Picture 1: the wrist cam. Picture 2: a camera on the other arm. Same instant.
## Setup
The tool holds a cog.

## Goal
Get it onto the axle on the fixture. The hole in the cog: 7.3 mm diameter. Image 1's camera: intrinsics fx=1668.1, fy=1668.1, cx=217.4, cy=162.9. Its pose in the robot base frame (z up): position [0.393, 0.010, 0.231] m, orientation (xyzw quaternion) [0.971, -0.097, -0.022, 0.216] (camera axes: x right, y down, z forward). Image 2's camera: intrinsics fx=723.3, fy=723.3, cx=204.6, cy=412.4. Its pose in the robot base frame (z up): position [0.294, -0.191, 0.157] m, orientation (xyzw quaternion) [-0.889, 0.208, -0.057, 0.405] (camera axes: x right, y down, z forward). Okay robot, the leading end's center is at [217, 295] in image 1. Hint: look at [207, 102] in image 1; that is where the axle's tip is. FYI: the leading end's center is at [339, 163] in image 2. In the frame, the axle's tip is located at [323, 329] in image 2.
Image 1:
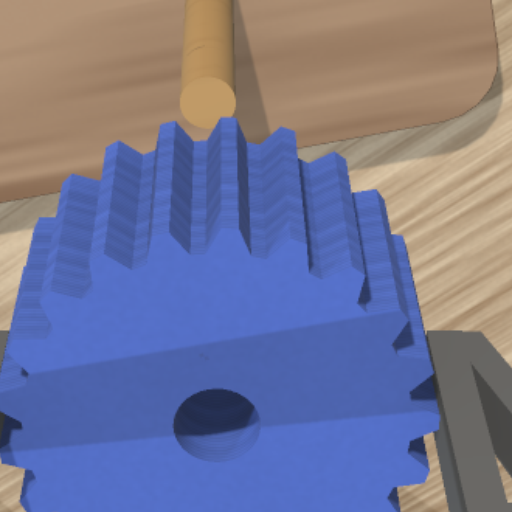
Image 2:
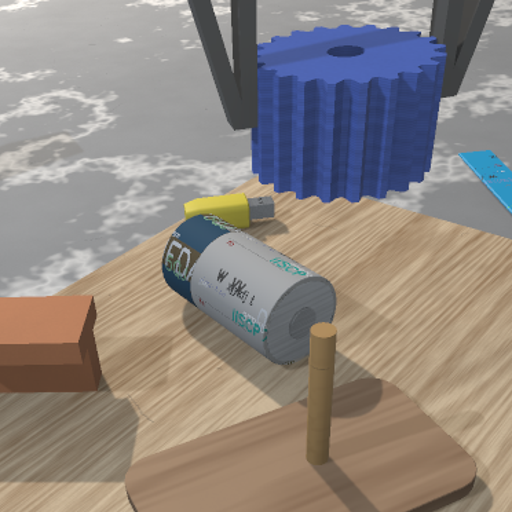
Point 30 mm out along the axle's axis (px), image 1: [206, 218]
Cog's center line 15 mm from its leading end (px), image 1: [216, 381]
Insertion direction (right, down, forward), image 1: [0.00, -0.42, 0.91]
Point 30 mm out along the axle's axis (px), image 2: [329, 219]
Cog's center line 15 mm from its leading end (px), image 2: [343, 88]
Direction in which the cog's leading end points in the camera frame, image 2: [0.07, 0.74, 0.67]
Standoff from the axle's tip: 43.4 mm
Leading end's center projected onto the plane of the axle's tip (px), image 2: [329, 332]
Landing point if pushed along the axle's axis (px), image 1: [217, 113]
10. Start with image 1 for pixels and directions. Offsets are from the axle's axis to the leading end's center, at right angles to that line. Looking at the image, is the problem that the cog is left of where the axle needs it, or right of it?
It's right of it.
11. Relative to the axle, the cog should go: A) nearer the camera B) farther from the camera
A
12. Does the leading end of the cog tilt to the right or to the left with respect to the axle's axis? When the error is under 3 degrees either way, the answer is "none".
none
